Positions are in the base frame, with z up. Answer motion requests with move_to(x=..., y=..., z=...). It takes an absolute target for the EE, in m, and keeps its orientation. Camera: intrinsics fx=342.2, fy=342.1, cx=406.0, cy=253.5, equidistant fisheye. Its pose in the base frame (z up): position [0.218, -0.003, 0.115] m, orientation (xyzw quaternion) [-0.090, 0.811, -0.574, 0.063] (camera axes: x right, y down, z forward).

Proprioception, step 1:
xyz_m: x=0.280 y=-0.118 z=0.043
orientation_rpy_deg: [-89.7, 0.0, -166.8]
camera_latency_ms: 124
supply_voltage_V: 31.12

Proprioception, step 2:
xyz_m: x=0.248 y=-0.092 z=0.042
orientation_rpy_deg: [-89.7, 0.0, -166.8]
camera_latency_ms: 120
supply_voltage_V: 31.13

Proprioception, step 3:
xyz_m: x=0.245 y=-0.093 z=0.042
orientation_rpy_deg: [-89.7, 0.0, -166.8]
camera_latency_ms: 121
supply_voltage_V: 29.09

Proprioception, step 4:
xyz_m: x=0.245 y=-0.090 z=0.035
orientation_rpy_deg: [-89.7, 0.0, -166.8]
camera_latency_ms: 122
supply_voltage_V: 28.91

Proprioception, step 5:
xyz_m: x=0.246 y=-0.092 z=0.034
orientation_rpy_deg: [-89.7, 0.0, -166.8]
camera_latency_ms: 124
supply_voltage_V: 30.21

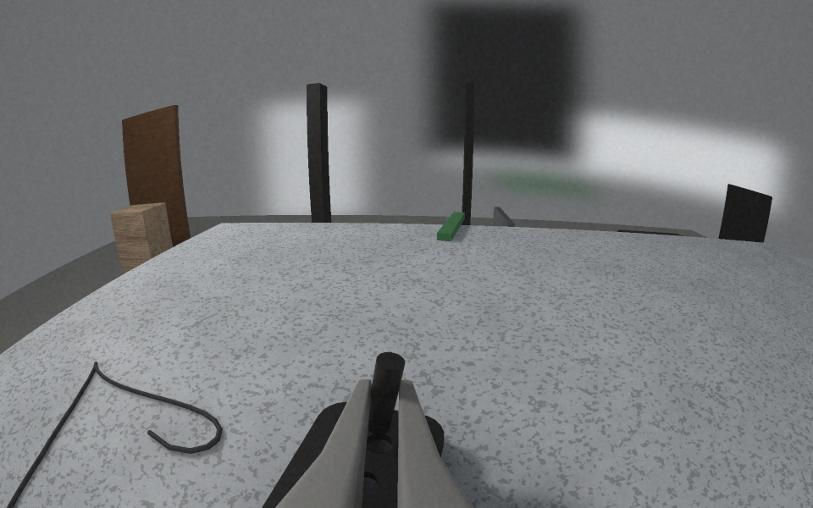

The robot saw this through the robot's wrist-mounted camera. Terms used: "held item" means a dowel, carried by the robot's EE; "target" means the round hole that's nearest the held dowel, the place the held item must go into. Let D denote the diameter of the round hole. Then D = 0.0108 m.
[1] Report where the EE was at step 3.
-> x=0.245 y=-0.093 z=0.042
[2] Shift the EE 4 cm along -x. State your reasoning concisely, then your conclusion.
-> Now at x=0.246 y=-0.092 z=0.034
Move by x=-0.040 y=0.000 z=0.000
x: 0.246 - 0.040 = 0.206
y: -0.092 + 0.000 = -0.092
z: 0.034 + 0.000 = 0.034
=> move_to(x=0.206, y=-0.092, z=0.034)
